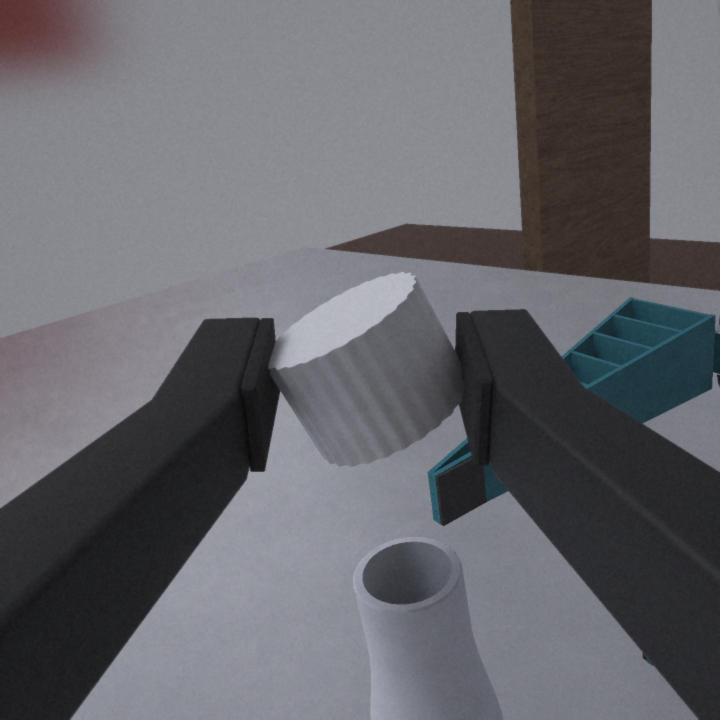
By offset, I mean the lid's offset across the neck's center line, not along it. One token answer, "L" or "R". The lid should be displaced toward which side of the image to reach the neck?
L
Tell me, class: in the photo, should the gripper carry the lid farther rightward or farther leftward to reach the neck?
It should carry it farther leftward.
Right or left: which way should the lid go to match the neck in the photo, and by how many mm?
Left, 3 mm
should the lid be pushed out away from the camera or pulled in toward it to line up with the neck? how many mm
pushed out away from the camera, 3 mm
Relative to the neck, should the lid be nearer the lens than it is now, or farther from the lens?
Farther
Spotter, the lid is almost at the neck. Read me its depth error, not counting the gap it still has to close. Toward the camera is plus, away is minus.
+3 mm
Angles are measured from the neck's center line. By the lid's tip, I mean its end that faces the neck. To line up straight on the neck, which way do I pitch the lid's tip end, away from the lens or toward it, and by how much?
Away from the lens, 4°
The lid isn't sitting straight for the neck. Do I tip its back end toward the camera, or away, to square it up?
Toward
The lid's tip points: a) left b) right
b
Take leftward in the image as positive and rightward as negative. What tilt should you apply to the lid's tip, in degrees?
18°
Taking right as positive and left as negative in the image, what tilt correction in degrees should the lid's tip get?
-18°
